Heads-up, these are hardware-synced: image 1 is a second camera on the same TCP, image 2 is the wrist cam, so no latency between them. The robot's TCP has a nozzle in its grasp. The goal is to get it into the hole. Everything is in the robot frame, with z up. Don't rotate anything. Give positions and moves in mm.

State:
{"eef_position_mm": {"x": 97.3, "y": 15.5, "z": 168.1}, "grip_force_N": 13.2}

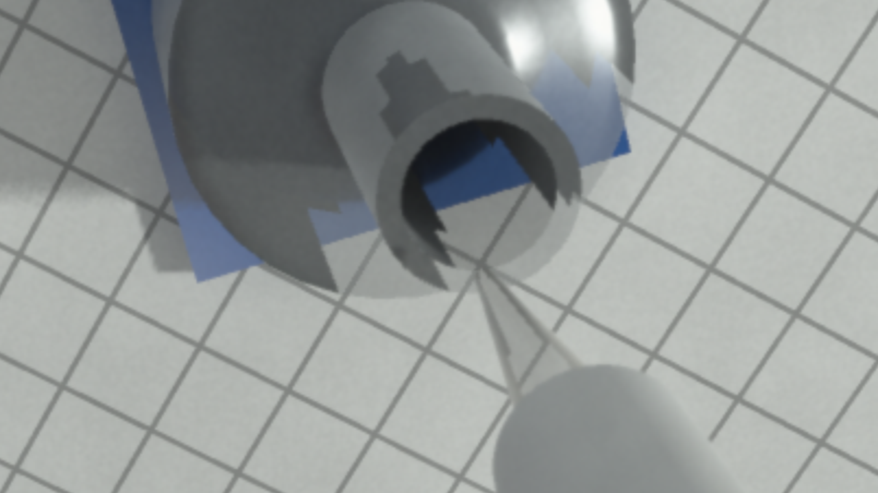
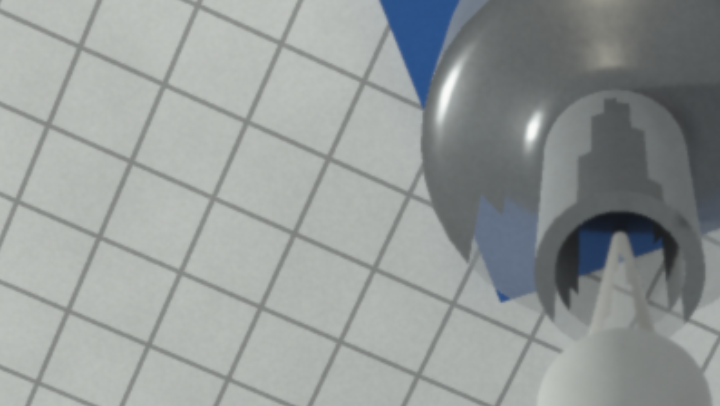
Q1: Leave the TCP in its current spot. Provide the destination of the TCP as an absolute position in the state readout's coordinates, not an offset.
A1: {"x": 97.3, "y": 15.5, "z": 168.1}
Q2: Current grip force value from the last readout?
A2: 13.2 N
